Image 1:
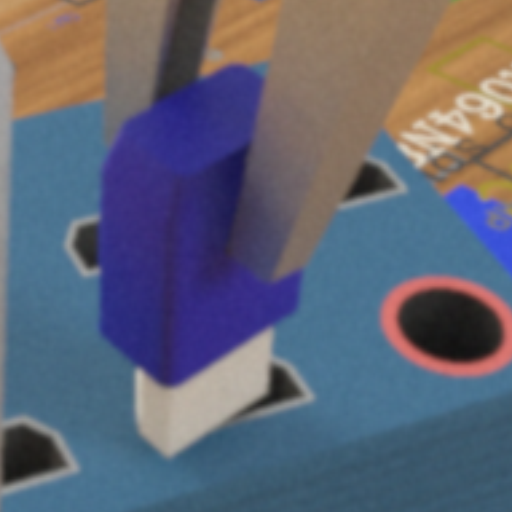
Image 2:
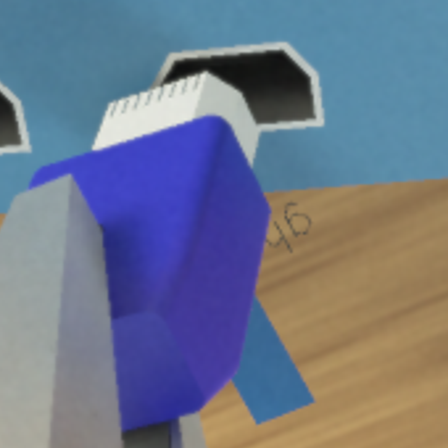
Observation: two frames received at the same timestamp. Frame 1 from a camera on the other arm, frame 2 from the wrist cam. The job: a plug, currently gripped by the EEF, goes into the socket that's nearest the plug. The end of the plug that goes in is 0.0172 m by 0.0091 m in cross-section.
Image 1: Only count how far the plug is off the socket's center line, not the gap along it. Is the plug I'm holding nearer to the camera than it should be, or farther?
It's nearer than it should be.
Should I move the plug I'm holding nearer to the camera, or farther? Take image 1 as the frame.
I should move it farther.
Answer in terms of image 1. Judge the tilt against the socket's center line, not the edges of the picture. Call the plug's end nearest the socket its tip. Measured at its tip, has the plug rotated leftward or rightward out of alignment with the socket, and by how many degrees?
Rightward, 3°
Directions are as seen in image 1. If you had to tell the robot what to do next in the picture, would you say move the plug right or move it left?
I'd say move it right.
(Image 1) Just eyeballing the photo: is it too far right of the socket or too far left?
It's too far left.
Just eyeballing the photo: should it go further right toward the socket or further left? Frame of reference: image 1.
It should go further right.
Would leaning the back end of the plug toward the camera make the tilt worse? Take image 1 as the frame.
Yes
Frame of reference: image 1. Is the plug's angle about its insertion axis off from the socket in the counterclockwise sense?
Yes.
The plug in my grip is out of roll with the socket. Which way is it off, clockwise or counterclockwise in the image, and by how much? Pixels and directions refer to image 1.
Counterclockwise, by 16°.
